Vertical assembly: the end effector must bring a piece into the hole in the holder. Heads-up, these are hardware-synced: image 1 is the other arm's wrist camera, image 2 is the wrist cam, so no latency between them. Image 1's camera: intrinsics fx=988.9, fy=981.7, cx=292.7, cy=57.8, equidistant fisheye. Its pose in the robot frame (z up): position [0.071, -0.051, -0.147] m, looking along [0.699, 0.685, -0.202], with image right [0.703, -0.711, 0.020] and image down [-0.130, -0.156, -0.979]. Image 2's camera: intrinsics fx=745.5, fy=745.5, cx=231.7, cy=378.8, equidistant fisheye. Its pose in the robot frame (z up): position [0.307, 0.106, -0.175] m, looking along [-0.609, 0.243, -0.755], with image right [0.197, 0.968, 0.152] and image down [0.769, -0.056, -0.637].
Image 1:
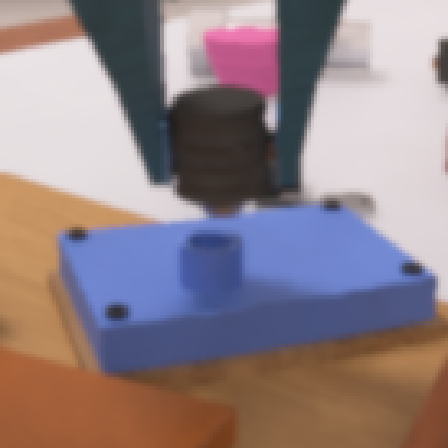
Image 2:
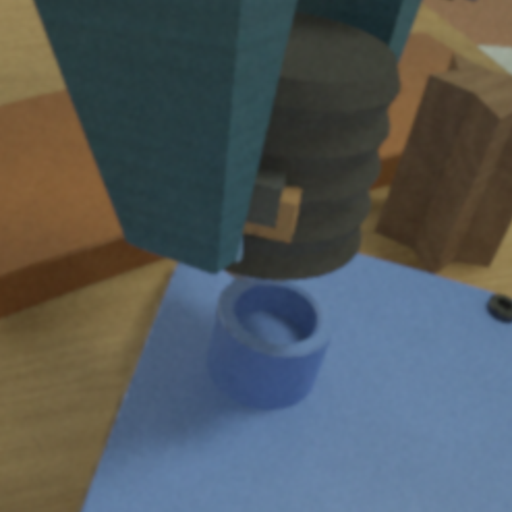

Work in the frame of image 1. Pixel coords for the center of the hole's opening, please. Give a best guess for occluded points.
(210, 239)

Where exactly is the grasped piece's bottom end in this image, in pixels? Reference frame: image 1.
(223, 209)

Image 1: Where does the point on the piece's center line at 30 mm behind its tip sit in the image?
(218, 103)

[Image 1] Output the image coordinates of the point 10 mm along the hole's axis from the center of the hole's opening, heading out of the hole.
(210, 205)

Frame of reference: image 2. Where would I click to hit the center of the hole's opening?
(277, 310)

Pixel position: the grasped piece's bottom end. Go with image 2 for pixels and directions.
(258, 259)

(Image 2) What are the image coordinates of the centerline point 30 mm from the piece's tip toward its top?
(292, 50)

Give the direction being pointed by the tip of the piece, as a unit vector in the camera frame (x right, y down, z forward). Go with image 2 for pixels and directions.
[-0.11, 0.70, 0.71]

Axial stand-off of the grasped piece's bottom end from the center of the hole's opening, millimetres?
10.2 mm

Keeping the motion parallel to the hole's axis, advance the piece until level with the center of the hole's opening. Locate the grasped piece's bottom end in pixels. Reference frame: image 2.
(245, 312)

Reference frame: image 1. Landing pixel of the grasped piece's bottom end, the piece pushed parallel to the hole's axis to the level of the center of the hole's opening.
(223, 244)

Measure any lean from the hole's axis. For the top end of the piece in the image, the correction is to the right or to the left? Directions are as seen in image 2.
right

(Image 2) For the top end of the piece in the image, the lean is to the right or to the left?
left

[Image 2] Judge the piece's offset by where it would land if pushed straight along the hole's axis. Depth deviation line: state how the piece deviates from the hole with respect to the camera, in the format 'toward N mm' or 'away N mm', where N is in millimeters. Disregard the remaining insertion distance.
toward 2.2 mm

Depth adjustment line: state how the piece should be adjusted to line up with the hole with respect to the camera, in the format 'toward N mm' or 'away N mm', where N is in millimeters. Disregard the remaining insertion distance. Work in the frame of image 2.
away 2.2 mm

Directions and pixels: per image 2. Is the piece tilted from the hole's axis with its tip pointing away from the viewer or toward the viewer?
toward

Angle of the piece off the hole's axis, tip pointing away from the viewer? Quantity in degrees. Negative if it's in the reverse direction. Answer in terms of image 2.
-4

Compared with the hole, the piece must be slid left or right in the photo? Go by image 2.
Right

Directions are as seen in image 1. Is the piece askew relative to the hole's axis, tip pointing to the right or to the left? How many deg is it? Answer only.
right, 3°

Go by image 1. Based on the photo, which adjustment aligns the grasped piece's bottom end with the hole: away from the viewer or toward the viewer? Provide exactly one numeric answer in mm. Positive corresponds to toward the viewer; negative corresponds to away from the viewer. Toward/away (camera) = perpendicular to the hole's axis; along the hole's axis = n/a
-3.5

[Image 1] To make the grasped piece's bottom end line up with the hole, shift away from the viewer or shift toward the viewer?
away
